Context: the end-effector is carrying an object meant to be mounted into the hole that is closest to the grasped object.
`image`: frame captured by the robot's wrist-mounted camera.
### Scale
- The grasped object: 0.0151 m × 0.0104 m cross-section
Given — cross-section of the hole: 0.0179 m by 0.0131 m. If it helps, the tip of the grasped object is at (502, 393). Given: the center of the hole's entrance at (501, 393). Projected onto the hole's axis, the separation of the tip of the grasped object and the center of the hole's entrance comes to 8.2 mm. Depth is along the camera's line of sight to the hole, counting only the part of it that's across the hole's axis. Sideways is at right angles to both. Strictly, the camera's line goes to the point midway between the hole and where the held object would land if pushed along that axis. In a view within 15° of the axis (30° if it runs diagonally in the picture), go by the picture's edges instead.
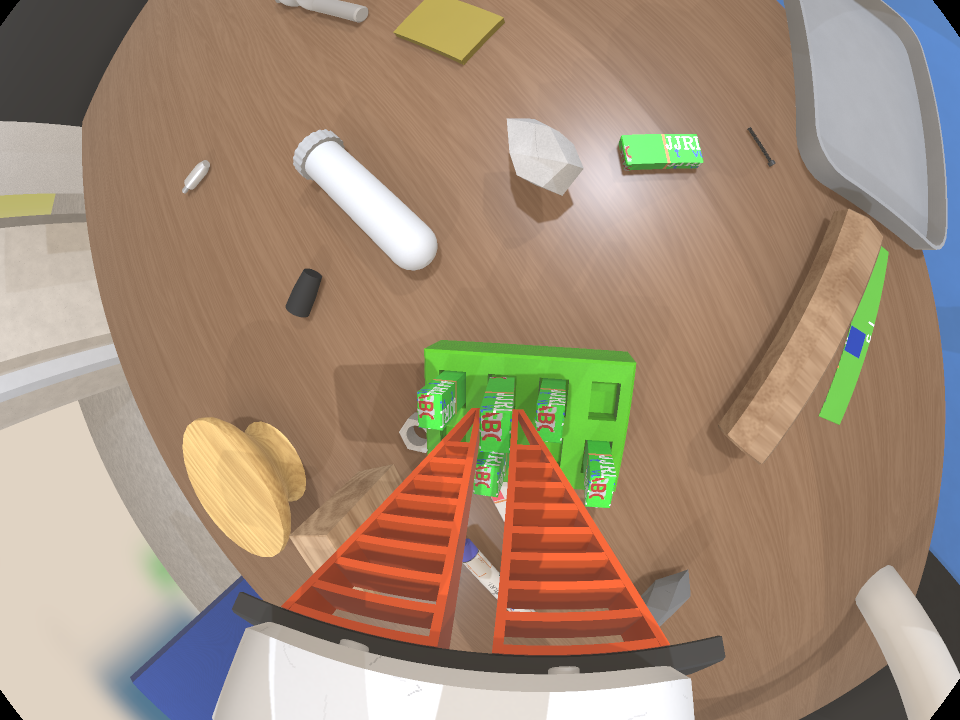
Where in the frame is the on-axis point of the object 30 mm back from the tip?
(497, 421)
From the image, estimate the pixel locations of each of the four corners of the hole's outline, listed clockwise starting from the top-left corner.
(487, 373), (516, 375), (514, 413), (486, 410)
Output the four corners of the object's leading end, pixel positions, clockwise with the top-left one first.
(491, 377), (513, 378), (512, 409), (491, 408)
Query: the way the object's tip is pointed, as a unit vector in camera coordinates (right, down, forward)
[0.12, -0.23, 0.97]
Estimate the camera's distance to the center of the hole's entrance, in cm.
16.3 cm
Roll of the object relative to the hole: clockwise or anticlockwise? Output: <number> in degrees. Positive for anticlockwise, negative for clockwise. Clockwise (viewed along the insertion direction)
1
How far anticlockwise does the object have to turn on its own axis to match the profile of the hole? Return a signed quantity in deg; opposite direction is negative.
-1
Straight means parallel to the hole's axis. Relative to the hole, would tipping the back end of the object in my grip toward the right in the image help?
No
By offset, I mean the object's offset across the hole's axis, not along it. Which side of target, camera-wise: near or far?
Near.
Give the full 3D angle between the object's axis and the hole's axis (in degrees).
7 deg
